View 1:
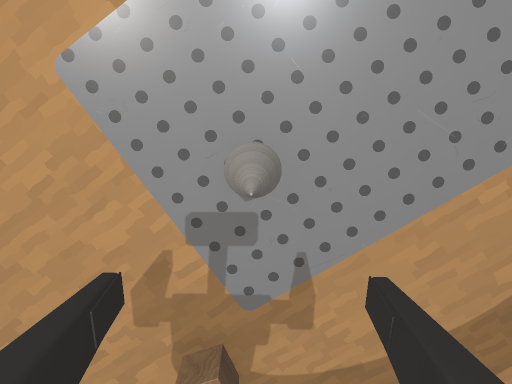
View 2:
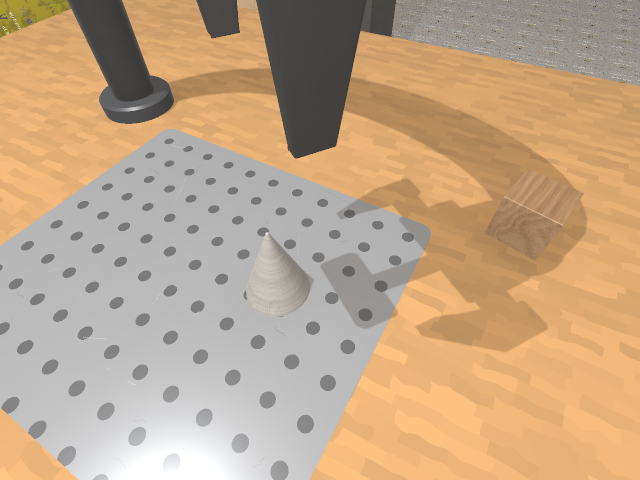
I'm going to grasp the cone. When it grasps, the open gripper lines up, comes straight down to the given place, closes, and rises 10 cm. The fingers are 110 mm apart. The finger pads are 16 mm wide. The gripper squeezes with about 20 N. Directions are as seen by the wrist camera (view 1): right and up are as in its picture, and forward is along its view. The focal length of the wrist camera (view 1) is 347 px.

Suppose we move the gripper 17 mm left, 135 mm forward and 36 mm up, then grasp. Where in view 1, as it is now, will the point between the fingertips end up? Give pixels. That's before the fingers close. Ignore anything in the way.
(230, 201)

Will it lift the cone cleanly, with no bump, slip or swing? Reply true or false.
false
